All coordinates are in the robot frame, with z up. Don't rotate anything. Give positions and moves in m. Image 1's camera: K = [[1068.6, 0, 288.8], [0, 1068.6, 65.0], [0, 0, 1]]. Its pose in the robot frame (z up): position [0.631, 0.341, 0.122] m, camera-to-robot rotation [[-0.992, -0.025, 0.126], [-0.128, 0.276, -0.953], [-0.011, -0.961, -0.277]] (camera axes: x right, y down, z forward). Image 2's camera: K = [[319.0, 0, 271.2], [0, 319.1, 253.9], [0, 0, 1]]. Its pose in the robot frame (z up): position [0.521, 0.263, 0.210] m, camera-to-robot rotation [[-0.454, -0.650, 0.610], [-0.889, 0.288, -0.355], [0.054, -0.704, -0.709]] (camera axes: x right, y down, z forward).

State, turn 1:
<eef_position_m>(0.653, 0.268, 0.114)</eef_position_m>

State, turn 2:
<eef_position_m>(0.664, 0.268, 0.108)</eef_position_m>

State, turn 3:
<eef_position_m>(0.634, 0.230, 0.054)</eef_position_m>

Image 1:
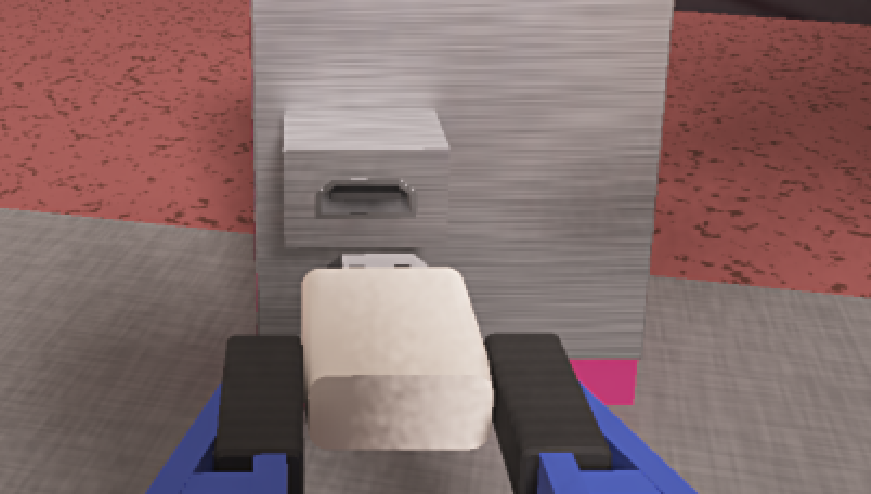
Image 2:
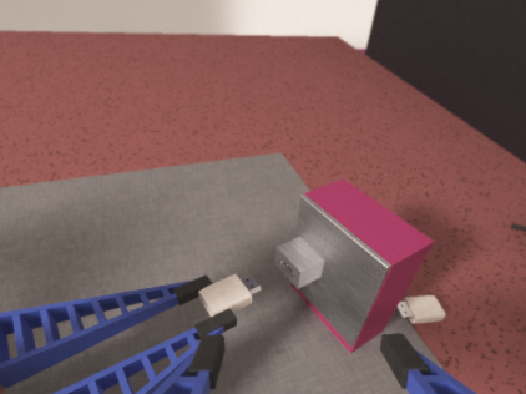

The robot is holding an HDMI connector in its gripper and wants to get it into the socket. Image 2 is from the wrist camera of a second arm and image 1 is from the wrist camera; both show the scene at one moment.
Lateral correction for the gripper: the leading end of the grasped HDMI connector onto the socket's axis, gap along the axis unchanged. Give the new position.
(0.634, 0.230, 0.054)

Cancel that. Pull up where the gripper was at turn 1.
(0.653, 0.268, 0.114)

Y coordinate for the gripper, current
0.230
